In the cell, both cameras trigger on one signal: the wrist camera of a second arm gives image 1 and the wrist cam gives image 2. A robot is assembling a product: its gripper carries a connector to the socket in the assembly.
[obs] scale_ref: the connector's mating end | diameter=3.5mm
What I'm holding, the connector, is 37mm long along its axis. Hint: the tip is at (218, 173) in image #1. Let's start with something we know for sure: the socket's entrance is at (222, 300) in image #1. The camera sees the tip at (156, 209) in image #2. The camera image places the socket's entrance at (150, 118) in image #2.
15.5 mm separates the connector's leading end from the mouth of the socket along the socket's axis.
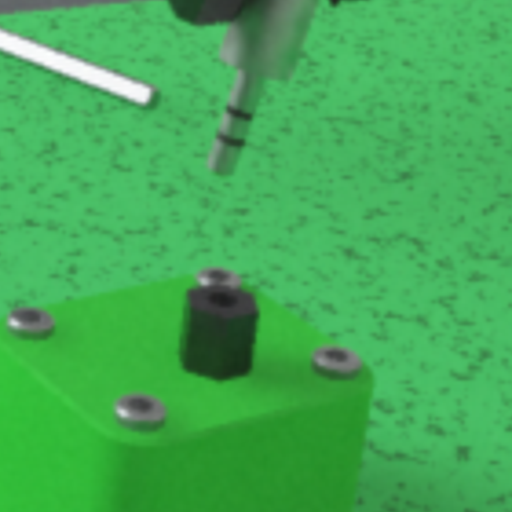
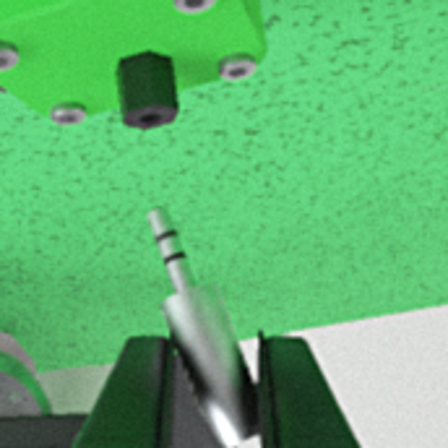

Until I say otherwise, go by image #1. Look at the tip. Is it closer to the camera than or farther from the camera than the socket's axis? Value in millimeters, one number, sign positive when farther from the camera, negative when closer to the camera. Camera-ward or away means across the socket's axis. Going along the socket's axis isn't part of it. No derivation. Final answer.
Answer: 2.5

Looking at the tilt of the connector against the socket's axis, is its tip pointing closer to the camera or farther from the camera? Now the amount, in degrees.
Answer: closer, 5.8°

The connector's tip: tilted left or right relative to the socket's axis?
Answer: left

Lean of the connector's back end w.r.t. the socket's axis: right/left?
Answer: right
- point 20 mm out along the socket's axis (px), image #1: (242, 149)
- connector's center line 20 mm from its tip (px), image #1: (271, 19)
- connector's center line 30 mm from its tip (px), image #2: (226, 396)
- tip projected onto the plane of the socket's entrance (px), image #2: (141, 110)
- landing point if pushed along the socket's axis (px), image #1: (203, 288)
